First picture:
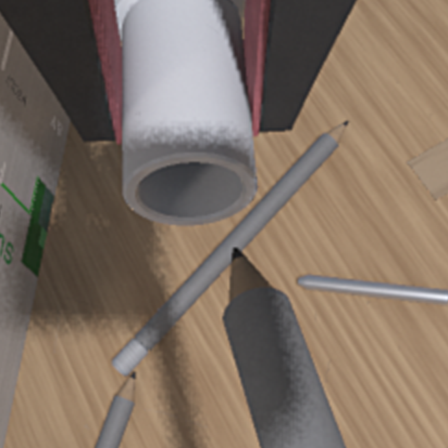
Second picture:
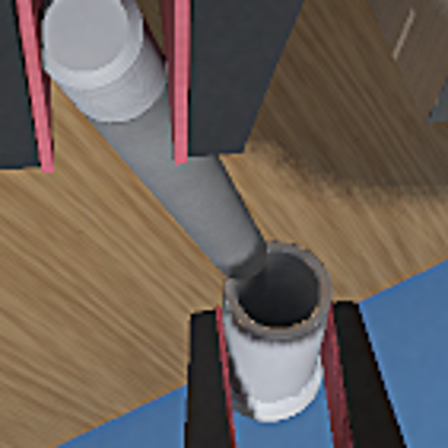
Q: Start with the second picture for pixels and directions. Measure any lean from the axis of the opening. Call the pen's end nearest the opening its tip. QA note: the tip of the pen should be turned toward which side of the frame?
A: Left
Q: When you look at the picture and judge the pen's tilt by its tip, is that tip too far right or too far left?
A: The tip is too far right.
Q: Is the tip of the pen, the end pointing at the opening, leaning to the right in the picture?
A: Yes
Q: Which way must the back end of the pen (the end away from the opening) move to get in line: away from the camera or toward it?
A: Away from the camera
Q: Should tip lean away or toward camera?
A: toward
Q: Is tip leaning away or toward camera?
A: away
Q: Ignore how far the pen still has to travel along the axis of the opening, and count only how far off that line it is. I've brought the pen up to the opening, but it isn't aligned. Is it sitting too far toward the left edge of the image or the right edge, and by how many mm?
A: The left edge, 6 mm
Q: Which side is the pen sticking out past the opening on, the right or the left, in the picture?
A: left
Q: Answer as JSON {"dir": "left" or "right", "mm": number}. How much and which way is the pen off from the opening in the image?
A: {"dir": "left", "mm": 6}
